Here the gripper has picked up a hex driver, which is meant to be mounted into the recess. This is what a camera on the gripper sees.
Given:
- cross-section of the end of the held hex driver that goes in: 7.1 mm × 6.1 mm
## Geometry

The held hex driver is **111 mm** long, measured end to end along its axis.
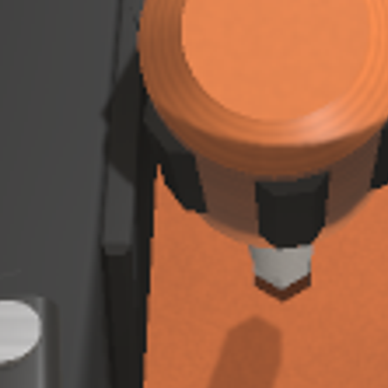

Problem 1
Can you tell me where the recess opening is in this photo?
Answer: (282, 269)

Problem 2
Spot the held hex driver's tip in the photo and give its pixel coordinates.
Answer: (281, 258)

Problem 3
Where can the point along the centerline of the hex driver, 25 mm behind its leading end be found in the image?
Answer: (280, 225)

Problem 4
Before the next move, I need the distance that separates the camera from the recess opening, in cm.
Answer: 25.7 cm

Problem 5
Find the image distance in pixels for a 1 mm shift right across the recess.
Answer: 8.5

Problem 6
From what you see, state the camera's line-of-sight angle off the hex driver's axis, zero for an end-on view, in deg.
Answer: 8

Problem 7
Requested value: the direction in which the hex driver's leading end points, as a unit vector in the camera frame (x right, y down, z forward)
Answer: [0.00, 0.33, 0.94]

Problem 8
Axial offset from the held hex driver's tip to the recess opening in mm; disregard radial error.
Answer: Unclear from nearly end-on: roughly 0 to 23 mm. A side view would settle it.

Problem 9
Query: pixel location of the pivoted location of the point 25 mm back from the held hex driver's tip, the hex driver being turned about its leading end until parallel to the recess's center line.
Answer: (282, 224)

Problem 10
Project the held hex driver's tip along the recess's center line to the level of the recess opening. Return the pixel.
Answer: (281, 268)

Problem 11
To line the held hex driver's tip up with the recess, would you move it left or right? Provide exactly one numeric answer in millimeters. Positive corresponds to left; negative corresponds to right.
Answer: -0.2

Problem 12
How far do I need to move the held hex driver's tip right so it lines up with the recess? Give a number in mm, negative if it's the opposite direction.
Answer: +0.2

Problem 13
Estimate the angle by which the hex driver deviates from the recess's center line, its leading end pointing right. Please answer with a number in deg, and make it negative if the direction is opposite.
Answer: 0
